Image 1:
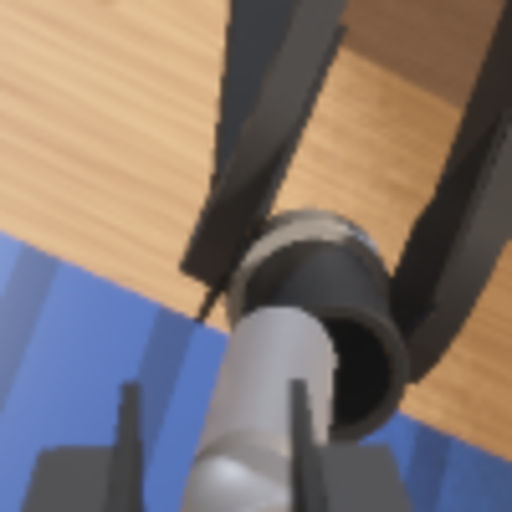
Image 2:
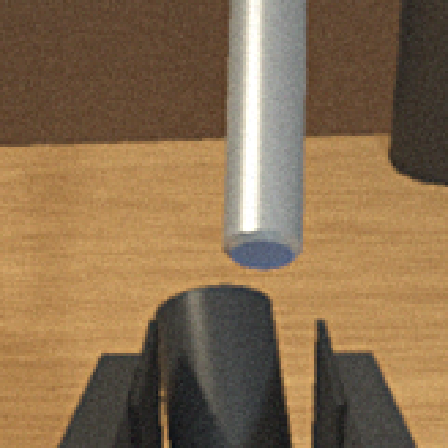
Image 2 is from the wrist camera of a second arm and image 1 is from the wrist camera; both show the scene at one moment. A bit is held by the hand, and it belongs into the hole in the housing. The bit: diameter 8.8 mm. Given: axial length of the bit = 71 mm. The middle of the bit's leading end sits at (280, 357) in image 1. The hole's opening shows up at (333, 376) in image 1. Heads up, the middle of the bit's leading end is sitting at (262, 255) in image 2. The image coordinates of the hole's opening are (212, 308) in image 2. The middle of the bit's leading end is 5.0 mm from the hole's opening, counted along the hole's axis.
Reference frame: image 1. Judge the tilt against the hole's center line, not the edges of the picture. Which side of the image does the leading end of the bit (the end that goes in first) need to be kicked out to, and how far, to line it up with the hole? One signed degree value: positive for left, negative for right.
7°
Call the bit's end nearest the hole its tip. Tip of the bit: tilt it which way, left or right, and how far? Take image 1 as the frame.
7° to the left
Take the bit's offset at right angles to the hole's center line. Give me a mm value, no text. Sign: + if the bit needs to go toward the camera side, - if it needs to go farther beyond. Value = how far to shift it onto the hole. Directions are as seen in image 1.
-4.8
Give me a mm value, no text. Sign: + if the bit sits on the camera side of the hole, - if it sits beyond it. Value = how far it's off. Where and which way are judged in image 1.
4.8
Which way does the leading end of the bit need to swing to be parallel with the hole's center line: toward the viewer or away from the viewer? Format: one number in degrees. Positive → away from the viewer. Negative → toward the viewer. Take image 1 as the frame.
-5
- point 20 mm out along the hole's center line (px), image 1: (364, 469)
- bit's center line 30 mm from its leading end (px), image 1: (255, 487)
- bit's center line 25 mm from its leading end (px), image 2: (267, 56)
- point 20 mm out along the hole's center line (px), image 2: (191, 144)
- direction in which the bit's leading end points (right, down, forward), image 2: [-0.02, 0.97, -0.25]
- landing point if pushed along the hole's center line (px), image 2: (268, 297)
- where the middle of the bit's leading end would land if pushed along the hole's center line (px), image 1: (274, 337)
